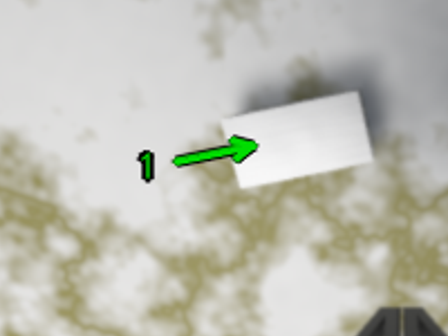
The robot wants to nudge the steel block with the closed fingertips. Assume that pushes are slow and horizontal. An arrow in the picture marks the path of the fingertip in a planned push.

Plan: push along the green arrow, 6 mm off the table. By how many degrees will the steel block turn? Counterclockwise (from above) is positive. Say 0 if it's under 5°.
0
